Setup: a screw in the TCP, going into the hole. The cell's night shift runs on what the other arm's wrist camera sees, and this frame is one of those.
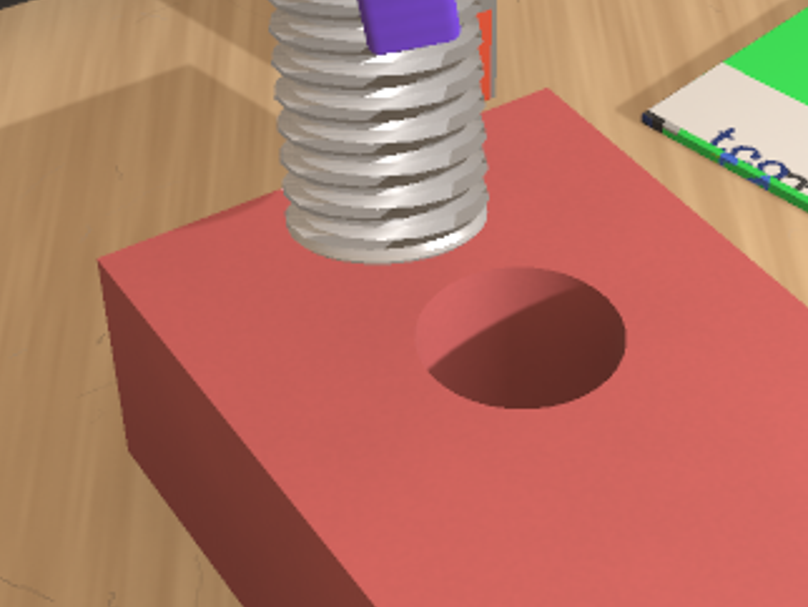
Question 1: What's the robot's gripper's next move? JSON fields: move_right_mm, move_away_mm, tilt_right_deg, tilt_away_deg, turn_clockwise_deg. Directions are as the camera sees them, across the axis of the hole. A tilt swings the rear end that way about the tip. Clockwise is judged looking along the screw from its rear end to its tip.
{"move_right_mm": 12.9, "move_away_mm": -3.1, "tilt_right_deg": 2, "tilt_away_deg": -14, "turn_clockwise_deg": 0}
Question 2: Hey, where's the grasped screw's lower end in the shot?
x=387, y=222
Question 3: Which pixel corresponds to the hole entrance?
x=520, y=335
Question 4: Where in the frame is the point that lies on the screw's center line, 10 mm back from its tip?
x=381, y=125
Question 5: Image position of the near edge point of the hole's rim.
x=524, y=409
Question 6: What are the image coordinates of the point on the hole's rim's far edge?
x=517, y=267
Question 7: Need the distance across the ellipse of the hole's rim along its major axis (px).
211 px
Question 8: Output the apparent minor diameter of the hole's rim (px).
142 px
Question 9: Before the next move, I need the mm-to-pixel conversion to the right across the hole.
10.1
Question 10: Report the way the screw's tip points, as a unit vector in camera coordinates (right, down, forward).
[0.02, 0.89, 0.46]
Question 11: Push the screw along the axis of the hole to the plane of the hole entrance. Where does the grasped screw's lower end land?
x=391, y=315
